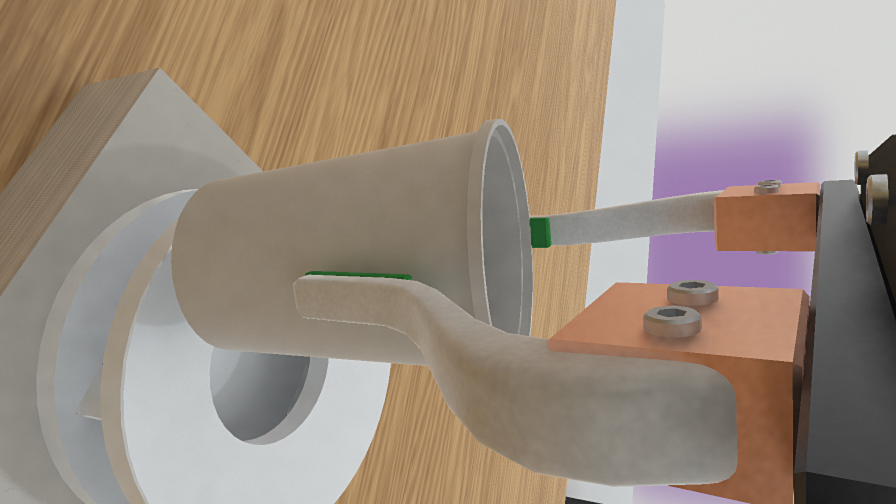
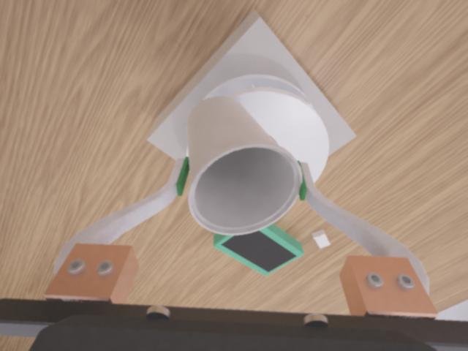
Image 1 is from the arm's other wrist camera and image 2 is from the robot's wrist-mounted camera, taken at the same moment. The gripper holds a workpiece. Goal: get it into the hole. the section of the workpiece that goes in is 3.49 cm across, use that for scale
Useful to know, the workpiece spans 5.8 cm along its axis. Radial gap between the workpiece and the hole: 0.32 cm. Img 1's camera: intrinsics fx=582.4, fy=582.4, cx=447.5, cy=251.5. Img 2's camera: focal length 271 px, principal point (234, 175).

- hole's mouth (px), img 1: (276, 361)
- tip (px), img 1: (234, 264)
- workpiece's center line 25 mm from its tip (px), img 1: (344, 258)
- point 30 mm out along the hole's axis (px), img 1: (373, 372)
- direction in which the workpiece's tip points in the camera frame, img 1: [-0.95, 0.05, 0.29]
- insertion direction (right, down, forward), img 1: [-0.88, 0.00, 0.47]
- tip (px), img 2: (218, 126)
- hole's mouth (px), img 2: (249, 157)
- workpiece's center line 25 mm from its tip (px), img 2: (228, 150)
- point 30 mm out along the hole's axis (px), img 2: (253, 187)
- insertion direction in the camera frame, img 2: [-0.04, -0.62, 0.79]
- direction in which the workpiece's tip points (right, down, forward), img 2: [-0.24, -0.59, 0.77]
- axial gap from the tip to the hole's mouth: 13.7 mm
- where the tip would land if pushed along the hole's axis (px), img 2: (218, 115)
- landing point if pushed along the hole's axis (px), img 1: (189, 263)
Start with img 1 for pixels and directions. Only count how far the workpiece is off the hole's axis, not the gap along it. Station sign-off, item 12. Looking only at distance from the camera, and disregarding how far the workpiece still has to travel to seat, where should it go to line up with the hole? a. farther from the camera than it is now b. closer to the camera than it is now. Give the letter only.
a
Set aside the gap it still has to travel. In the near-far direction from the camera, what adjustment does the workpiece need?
Move it farther from the camera.
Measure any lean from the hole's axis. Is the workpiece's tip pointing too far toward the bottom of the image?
Yes
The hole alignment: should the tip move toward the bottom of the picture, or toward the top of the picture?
down
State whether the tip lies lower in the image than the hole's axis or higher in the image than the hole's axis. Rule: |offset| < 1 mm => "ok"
higher
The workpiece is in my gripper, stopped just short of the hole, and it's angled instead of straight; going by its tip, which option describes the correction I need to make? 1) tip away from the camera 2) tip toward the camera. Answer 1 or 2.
1
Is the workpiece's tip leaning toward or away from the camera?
It's leaning toward the camera.
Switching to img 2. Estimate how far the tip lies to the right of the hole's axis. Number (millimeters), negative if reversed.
-16.9
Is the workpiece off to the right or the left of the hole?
It's off to the left.
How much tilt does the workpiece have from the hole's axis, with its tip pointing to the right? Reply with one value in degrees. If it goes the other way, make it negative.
-11
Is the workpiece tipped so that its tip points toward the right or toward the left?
Its tip points toward the left.
